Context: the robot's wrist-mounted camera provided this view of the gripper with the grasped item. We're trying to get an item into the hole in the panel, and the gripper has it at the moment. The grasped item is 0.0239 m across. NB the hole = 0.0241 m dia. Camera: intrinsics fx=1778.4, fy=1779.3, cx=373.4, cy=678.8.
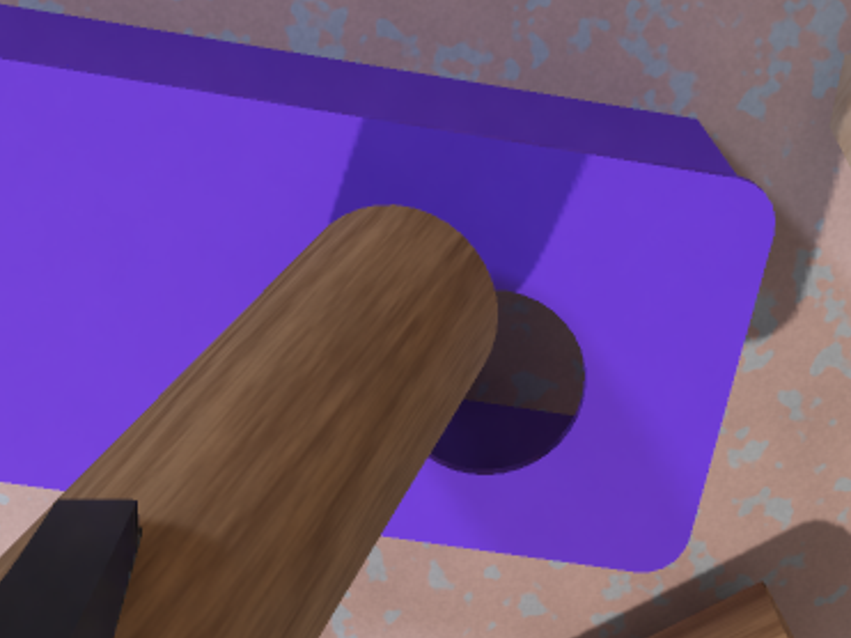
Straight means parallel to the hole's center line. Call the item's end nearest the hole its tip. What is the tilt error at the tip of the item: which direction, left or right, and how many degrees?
Right, 15.8°
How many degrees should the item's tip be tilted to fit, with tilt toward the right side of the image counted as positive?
-15.8°
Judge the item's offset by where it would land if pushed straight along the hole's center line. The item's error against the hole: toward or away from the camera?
Toward
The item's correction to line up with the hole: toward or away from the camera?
Away
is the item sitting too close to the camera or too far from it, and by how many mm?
too close to the camera, 15 mm
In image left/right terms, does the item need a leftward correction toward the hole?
No
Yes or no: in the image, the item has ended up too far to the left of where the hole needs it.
Yes
